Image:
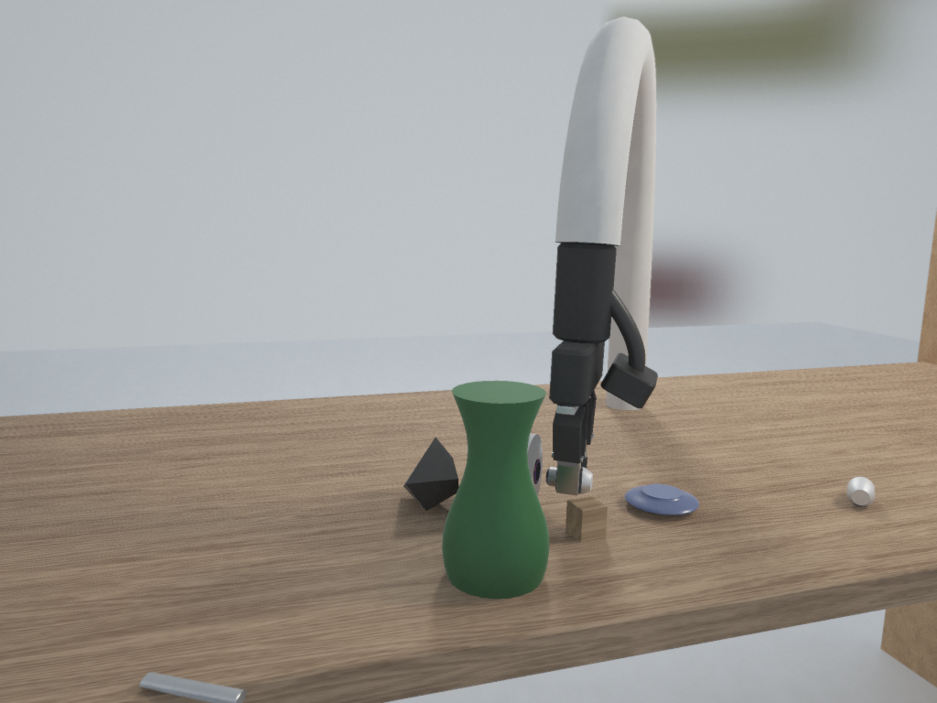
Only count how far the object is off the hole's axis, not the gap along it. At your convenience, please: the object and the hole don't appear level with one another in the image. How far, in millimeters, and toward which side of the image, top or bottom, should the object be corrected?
Toward the top, 2.6 mm
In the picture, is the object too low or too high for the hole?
It's too low in the picture.
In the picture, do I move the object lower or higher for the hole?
Move it higher in the picture.
